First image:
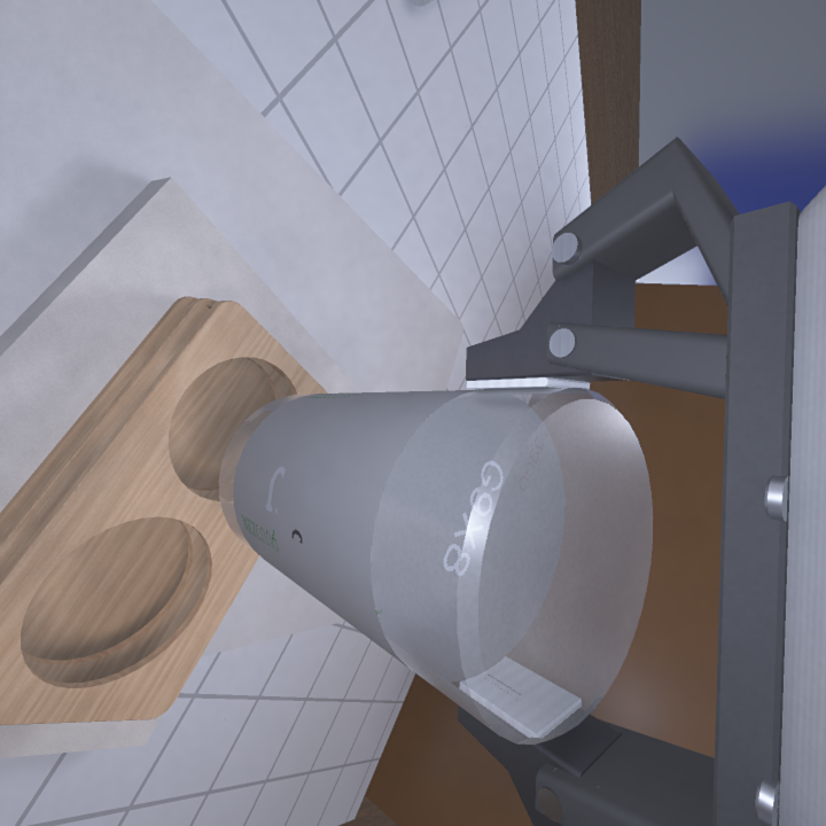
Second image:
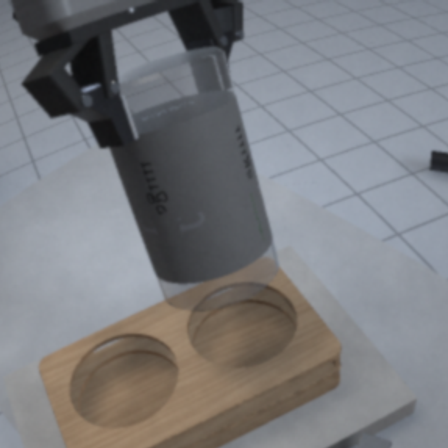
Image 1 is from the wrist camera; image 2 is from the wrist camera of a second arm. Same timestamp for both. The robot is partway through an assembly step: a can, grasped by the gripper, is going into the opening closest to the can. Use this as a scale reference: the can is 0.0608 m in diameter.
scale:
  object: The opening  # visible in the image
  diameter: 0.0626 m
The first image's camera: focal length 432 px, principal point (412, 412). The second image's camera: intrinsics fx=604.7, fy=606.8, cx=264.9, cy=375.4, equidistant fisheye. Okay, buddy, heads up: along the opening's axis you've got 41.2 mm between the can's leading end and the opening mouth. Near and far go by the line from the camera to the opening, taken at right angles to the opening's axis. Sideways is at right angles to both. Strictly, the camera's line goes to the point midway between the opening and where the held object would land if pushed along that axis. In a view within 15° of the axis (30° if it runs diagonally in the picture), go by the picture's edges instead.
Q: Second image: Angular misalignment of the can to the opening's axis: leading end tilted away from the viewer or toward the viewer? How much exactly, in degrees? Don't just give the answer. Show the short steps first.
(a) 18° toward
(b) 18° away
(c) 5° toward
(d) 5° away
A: If it were straight, the can would be seen about 45° from end-on
It's seen about 63° from end-on
Its rear end leans 63 - 45 = 18° away from the viewer, so its leading end points toward the viewer
Answer: a
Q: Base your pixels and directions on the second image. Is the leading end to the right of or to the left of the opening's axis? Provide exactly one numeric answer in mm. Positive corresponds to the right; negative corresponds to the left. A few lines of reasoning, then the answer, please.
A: Leading end at (221, 279), opening at (241, 322)
Gap along the axis ≈ 41.2 mm
Pushed straight in, it lands at (231, 330)
Its miss has a component of 11.8 px to the left
Scale that way ≈ 1.79 px/mm
Offset = 11.8 / 1.79 = 6.6 mm
Answer: -6.6
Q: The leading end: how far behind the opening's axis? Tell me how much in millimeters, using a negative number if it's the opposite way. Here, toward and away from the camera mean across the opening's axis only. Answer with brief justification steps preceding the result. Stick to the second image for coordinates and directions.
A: The second image: leading end at (221, 279), opening at (241, 322)
The first image: leading end at (303, 475), opening at (243, 430)
Let g be the gap along the axis, d the offset away from the second image's camera, and s the offset to the right in the second image
s ≈ -6.6 mm
In the second image it looks 23.0 mm out along the axis: 0.65 g + 0.76 d + 0.01 s = 23.0
In the first image it looks 25.5 mm out along the axis: 0.6 g - 0.69 d + 0.4 s = 25.5
Solving: g = 41.2 mm, d = -4.9 mm
Answer: -4.9
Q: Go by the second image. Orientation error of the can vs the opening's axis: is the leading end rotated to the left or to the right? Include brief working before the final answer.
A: Leading end at (221, 279)
50 mm back along its center line: (193, 189)
If it were straight, that would be at (206, 203)
The difference has a component of 11.4 px to the left
At about 2.19 px/mm, that's 11.4 / 2.19 = 5.2 mm
Its rear end leans asin(5.2 / 50) = 6° that way, so its leading end points to the right
Answer: Right
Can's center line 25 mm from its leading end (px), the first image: (337, 485)
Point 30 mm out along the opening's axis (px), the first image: (290, 447)
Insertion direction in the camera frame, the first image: [-0.81, -0.20, 0.55]
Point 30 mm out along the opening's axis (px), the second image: (235, 285)
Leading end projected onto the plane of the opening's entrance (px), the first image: (237, 448)
